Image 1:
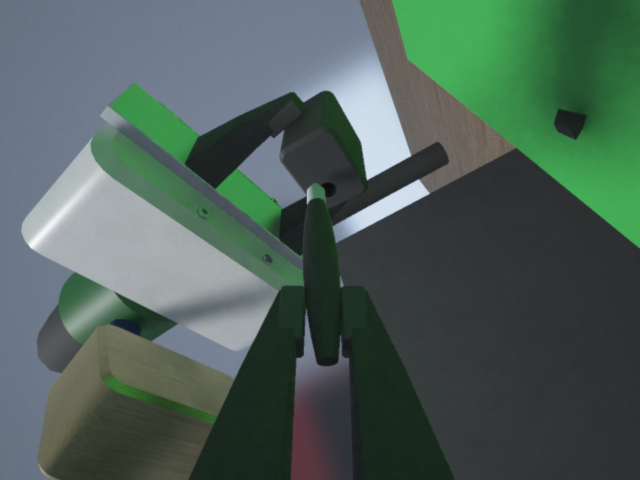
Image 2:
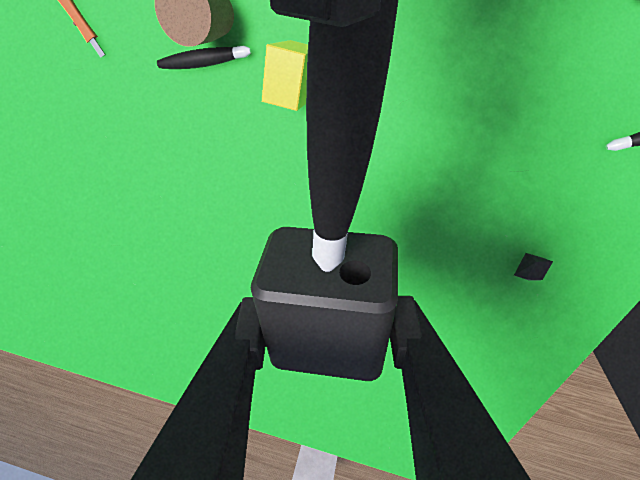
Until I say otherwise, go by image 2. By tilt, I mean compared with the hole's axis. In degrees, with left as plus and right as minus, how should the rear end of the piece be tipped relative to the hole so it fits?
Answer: +5°
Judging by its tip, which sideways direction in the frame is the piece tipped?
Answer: Left
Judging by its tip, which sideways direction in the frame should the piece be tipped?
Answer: Right
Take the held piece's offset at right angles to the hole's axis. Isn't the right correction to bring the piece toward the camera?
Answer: No
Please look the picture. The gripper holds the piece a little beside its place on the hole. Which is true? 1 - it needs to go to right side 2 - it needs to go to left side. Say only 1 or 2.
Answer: 1
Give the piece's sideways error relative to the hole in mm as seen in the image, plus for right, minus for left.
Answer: -5.8 mm
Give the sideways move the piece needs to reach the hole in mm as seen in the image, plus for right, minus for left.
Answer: +5.8 mm
